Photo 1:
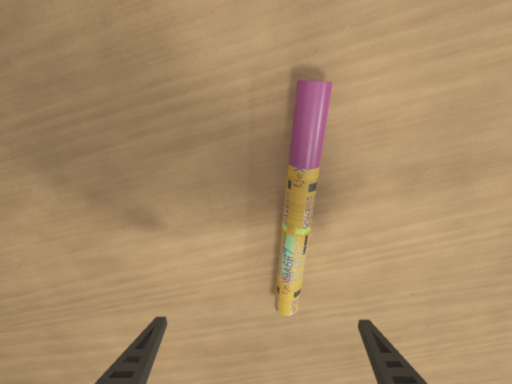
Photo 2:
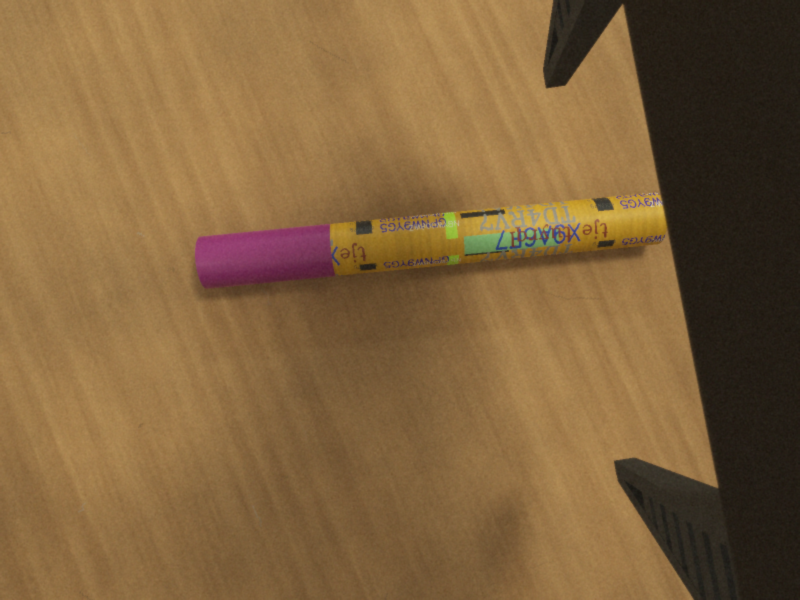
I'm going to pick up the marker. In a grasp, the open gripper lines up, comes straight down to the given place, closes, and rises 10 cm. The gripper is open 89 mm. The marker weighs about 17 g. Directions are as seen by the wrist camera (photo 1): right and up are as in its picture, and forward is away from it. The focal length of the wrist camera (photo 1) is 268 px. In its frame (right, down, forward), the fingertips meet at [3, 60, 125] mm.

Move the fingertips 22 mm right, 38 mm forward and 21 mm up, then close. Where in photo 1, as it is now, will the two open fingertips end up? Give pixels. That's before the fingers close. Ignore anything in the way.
[223, 256] and [370, 257]

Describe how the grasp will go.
It's held firmly, and lifts cleanly.

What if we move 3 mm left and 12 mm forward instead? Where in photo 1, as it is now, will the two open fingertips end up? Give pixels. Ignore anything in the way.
[168, 309] and [342, 311]

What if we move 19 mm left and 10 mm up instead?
[126, 300] and [317, 302]
